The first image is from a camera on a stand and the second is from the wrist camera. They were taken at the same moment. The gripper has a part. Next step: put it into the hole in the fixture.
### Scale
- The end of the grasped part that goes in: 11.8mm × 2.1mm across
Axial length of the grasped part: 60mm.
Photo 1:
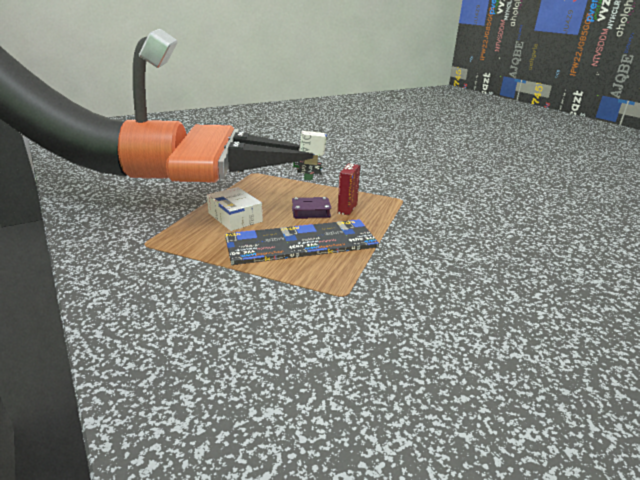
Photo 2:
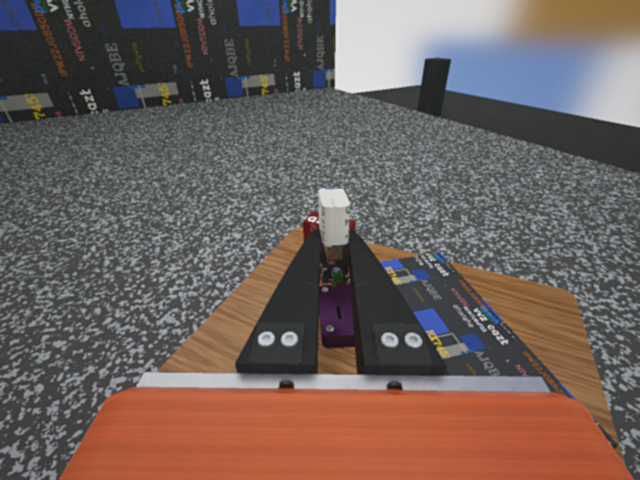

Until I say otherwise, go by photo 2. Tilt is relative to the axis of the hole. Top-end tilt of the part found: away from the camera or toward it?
The top end is tilted 6° away from the camera.

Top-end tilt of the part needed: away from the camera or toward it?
The top end needs tilting 6° toward the camera.

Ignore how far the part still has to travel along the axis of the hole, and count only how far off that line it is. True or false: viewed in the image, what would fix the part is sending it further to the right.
True

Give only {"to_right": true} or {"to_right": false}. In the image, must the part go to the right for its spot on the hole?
{"to_right": true}
